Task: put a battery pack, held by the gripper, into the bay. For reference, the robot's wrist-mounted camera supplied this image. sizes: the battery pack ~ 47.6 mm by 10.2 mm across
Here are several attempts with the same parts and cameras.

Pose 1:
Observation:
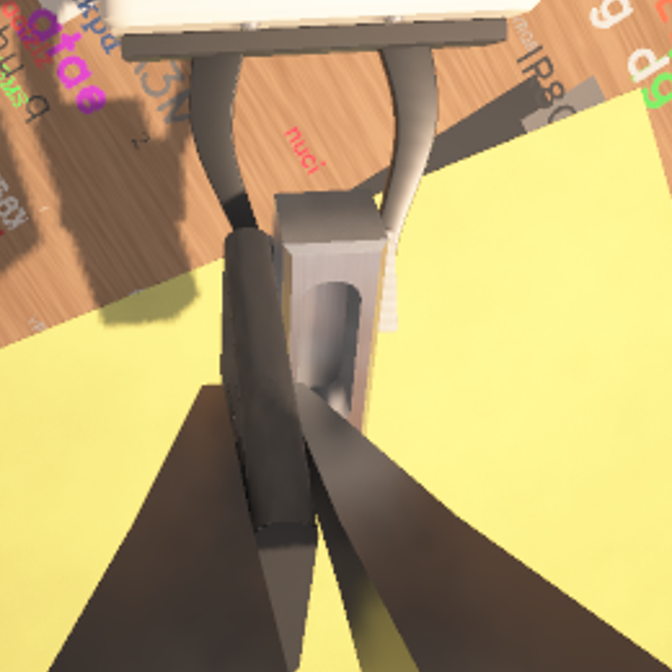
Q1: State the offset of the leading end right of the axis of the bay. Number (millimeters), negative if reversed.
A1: -17.9

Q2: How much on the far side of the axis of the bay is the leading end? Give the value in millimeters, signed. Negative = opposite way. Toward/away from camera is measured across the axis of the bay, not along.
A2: -25.1

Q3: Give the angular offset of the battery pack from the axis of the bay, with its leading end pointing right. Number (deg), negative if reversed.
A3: 0

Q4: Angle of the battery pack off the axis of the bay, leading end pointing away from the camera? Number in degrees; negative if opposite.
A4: 0

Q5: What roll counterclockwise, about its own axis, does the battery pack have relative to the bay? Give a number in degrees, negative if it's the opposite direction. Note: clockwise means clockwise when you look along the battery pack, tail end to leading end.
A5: -3
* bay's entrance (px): (327, 360)
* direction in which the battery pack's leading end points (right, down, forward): [-0.06, -0.57, 0.82]

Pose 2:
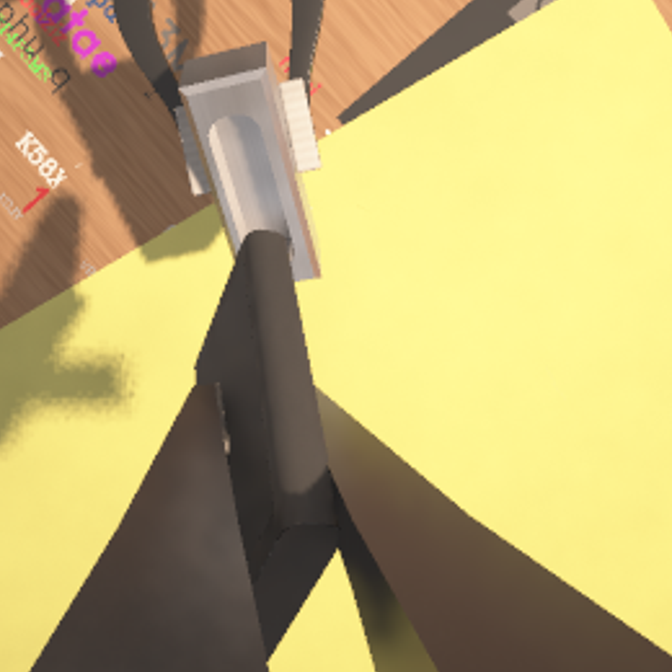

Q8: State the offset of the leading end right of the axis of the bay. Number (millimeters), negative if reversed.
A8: -2.3

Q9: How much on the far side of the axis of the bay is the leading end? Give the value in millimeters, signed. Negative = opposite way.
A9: 0.8

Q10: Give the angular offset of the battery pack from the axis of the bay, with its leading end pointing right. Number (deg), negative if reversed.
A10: -7

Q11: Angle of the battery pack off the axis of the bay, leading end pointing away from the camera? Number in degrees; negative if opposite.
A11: -5

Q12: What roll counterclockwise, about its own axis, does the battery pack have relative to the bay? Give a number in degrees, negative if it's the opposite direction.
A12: -32
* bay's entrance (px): (253, 196)
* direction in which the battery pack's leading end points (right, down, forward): [-0.06, -0.57, 0.82]

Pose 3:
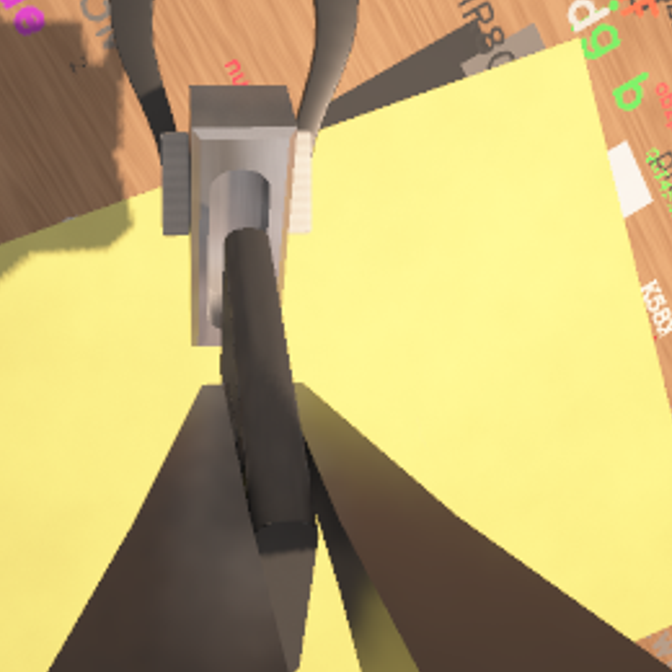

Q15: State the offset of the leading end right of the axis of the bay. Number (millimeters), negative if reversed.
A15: 0.0

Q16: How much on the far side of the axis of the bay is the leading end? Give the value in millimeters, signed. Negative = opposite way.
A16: 0.0

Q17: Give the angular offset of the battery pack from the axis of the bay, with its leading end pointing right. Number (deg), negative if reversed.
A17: 0

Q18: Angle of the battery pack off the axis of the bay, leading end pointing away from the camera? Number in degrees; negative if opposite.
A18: 0

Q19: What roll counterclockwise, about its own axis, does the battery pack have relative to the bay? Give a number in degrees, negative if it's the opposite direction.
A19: 0
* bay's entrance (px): (237, 255)
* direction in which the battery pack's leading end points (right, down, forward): [-0.06, -0.57, 0.82]

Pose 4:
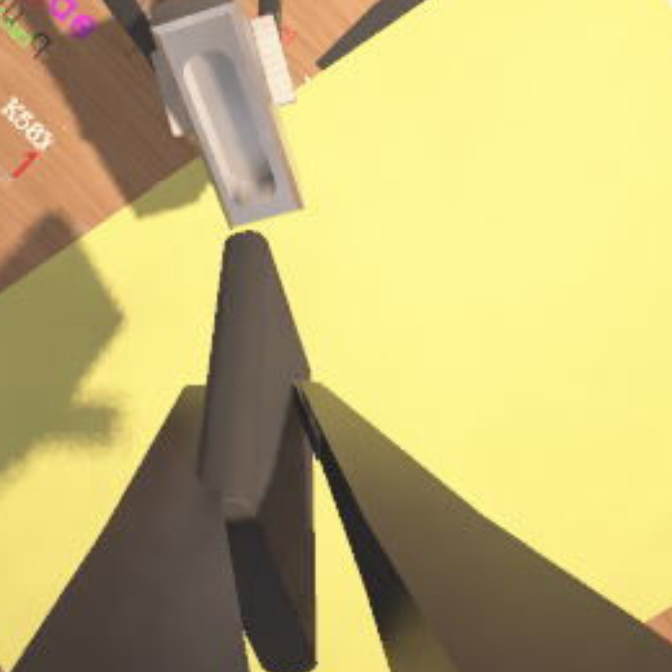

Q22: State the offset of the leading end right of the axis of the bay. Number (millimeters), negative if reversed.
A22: 9.4

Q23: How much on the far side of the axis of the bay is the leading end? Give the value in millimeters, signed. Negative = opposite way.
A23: 14.7

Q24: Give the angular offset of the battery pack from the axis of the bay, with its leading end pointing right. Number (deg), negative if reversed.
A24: 3

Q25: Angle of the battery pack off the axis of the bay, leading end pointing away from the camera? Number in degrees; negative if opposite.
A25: -1

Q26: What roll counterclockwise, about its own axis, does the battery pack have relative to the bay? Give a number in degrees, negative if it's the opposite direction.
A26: -2
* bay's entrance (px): (231, 132)
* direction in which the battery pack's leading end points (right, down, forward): [0.08, -0.52, 0.85]

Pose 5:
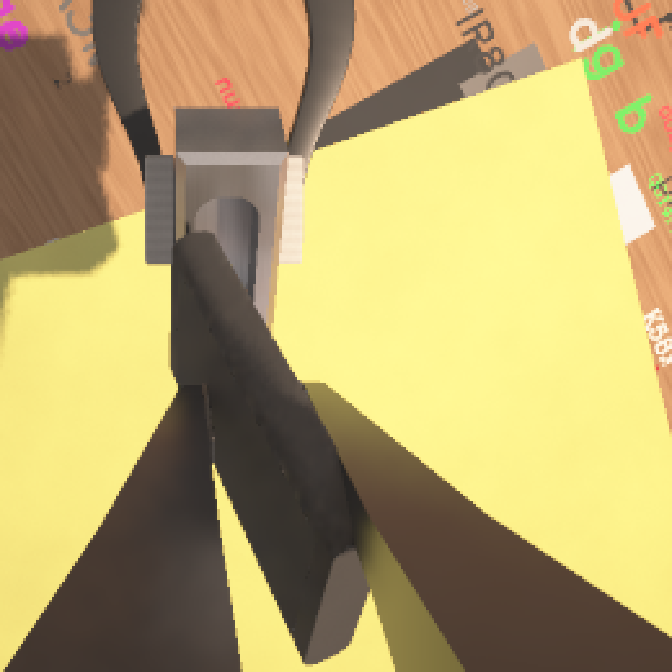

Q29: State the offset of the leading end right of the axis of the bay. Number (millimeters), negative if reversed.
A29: -8.1

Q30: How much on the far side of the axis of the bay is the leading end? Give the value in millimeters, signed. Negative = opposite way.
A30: -1.4

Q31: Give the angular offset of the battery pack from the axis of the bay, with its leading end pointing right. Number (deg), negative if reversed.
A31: -19

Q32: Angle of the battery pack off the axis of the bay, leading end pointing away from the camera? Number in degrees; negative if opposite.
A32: -9

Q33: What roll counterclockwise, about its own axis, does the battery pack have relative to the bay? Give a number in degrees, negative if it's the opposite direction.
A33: 1
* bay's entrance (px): (224, 287)
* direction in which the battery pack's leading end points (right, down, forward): [-0.38, -0.63, 0.68]

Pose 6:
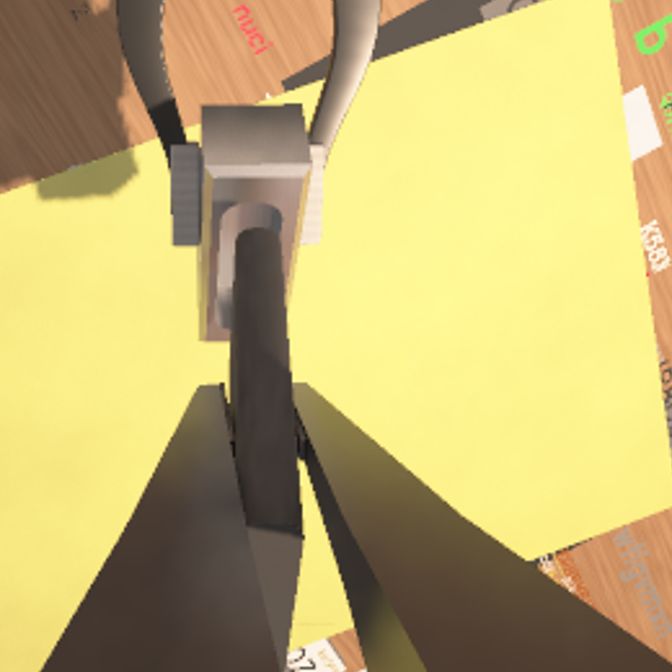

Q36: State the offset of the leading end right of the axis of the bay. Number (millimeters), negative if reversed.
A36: 0.8

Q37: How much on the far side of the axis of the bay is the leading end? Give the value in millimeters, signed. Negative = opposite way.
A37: -7.3

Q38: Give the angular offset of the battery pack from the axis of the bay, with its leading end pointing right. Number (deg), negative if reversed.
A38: 2

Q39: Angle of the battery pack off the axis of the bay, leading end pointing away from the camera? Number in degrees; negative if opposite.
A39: 12

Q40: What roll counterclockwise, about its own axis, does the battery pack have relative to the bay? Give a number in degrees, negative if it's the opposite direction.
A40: 0
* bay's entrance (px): (246, 272)
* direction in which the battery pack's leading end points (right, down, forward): [0.01, -0.57, 0.82]

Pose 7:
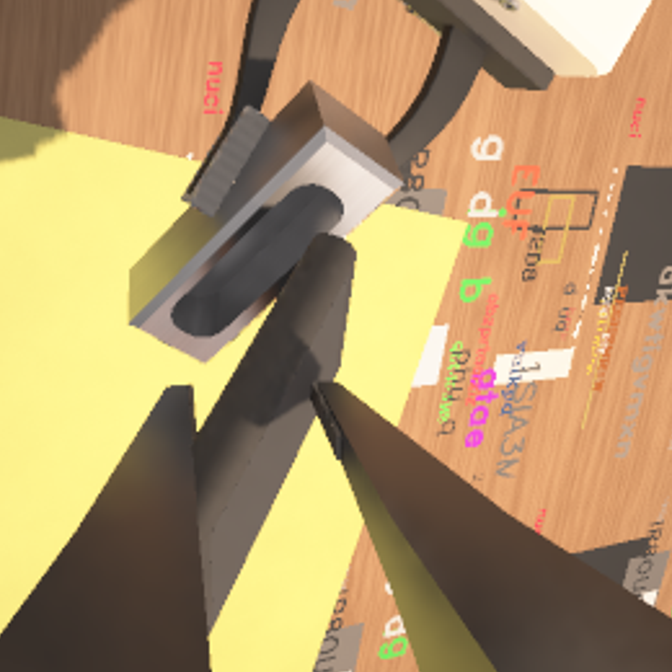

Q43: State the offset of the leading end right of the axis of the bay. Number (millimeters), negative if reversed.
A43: 14.7

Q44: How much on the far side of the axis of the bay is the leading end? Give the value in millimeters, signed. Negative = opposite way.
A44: 10.9

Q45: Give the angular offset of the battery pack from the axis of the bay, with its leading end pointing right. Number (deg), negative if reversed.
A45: 31

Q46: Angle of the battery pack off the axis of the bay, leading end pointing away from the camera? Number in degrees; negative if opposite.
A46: -2

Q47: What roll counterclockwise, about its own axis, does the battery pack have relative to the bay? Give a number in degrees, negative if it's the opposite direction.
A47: 38
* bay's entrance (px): (254, 265)
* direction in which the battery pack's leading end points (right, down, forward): [0.45, -0.61, 0.65]
